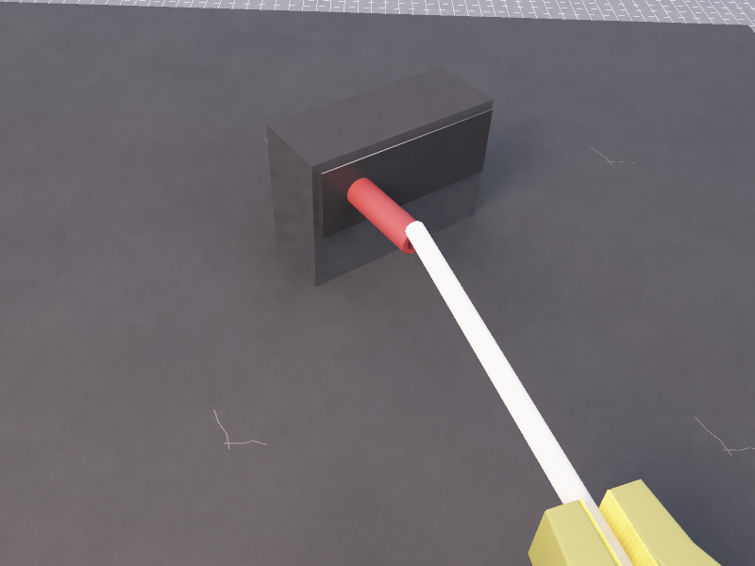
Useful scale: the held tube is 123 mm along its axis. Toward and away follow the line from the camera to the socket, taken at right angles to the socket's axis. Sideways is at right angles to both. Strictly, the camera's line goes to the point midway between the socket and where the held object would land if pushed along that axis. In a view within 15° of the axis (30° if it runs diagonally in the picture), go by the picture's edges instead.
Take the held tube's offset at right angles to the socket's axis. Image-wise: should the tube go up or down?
Down
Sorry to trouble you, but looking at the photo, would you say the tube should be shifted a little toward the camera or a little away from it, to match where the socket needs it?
away
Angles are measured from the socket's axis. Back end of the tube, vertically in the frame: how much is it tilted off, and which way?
12°, down
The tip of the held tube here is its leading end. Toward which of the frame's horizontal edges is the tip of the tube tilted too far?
Toward the top edge
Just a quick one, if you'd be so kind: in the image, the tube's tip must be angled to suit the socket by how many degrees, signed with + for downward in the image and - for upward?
+12°
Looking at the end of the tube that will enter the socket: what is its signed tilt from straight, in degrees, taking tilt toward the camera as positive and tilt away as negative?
-10°
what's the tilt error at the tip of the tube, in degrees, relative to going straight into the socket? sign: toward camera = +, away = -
-10°
